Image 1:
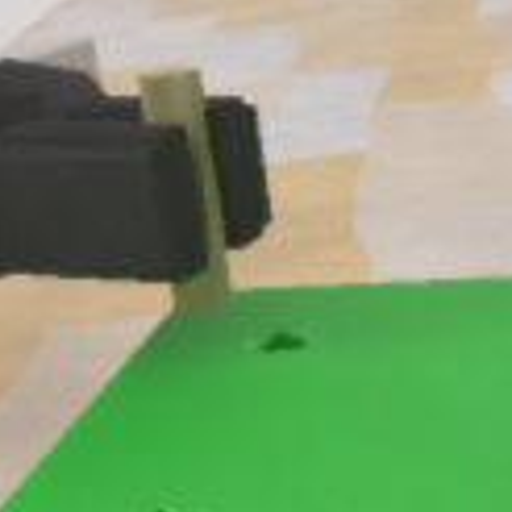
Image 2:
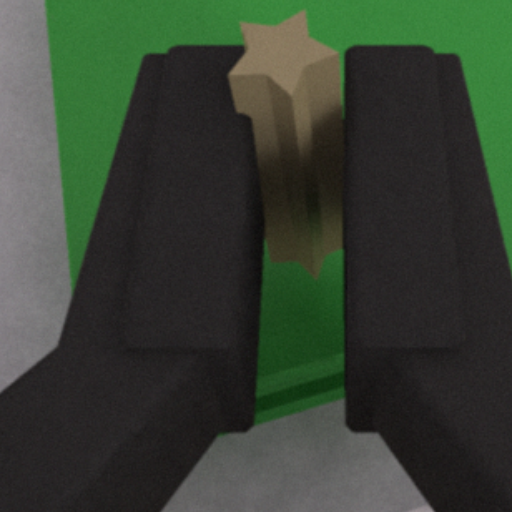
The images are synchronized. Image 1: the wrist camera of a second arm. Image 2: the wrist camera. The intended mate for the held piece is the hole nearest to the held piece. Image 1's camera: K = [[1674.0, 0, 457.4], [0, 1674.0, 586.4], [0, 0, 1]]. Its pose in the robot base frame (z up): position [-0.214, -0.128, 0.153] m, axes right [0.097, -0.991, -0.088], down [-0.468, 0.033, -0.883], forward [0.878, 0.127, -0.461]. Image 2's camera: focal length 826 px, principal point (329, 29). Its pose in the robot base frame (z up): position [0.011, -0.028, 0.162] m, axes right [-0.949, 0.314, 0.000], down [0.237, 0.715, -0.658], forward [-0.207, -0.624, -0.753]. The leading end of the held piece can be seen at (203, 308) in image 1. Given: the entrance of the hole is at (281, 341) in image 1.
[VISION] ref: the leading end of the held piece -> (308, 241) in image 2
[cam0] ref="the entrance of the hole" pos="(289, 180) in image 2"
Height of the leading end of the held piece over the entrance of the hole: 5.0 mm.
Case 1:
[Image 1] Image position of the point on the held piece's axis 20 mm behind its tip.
(181, 159)

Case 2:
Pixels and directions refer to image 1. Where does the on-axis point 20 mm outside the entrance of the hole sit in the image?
(260, 195)

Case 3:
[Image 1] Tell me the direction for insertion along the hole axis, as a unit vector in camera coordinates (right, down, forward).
[0.09, 0.88, 0.46]

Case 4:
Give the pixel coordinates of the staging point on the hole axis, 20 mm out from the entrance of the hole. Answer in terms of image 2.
(282, 72)

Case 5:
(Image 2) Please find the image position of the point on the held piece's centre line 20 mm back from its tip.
(292, 133)

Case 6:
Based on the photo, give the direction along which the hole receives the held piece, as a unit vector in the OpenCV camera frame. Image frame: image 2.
[0.00, 0.66, 0.75]

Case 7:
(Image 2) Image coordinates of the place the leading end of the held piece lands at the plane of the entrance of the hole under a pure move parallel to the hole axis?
(309, 263)

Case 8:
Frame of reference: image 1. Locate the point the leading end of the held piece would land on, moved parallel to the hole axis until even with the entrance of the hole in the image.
(209, 343)

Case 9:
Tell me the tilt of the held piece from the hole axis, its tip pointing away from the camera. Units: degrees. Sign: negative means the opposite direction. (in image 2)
1

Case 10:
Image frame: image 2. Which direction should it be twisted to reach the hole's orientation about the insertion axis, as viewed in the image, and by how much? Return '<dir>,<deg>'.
counterclockwise,4

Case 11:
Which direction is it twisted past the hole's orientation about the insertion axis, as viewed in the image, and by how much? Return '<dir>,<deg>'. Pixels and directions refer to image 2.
clockwise,4

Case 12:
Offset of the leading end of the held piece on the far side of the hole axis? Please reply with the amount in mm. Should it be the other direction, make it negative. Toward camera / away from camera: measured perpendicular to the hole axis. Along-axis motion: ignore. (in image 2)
-10.2
